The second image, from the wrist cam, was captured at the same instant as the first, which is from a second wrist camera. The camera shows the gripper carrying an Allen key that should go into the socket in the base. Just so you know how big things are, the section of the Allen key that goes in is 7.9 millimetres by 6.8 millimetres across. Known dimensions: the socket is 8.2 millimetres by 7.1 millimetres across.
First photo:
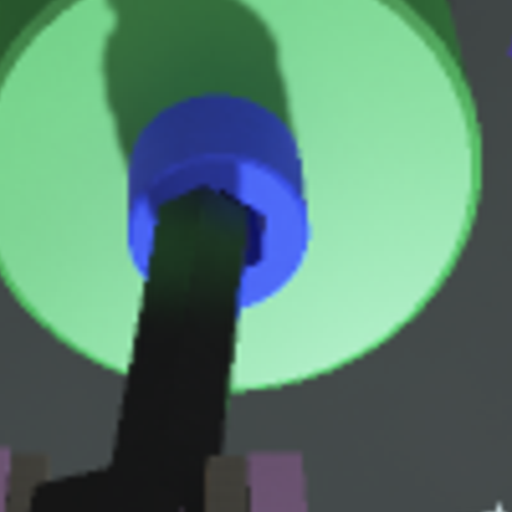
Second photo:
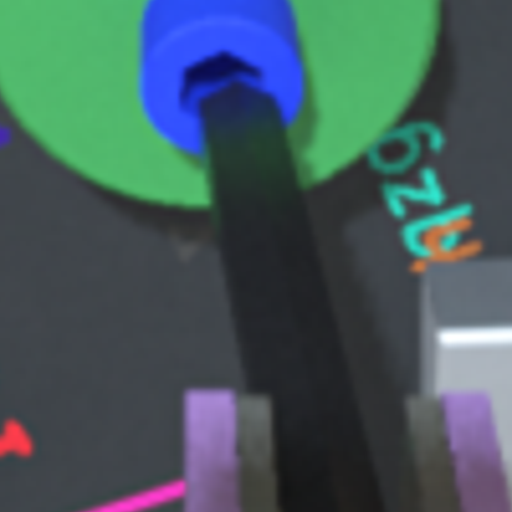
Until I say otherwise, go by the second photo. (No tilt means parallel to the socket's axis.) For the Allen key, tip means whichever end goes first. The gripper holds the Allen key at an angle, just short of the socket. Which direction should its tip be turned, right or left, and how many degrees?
Right, 5 degrees

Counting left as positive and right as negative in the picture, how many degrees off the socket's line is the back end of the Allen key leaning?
-5°

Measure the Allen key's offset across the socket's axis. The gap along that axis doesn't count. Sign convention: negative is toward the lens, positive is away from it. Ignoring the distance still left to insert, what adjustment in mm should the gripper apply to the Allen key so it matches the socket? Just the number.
-1.7

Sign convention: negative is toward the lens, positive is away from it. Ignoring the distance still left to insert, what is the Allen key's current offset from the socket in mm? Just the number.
1.7

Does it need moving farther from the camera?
No.

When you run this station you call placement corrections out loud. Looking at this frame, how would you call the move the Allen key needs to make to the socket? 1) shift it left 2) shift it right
1

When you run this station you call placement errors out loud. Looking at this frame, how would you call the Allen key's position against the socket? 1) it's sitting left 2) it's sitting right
2
